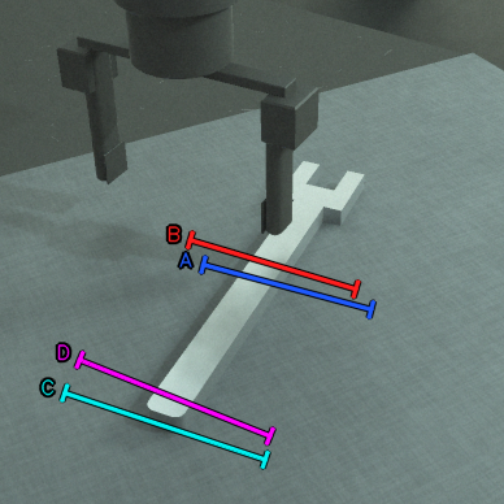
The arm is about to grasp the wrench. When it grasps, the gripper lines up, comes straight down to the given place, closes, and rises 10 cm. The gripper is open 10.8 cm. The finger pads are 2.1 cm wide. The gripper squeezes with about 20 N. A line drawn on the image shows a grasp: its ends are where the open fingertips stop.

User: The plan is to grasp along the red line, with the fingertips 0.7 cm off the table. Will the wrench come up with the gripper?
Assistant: Yes.
